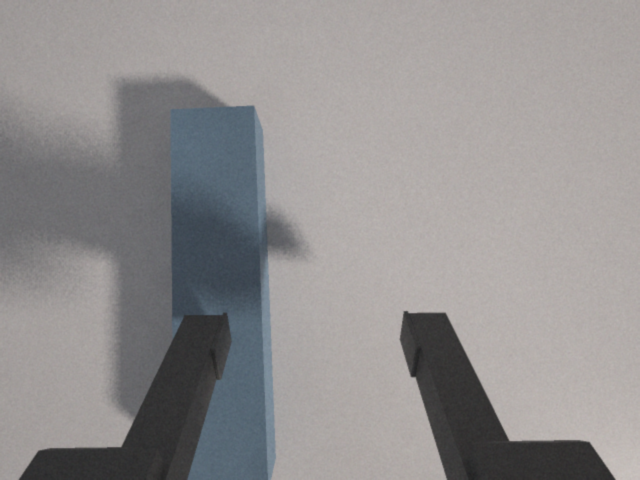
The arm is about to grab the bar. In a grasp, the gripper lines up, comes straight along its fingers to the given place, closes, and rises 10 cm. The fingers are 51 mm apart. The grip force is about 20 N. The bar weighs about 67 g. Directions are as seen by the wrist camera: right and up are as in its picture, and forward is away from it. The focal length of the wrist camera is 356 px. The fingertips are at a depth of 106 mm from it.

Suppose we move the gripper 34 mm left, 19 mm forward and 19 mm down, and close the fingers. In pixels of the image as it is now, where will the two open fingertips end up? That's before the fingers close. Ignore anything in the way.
[146, 367] and [292, 365]

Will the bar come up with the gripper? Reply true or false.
true
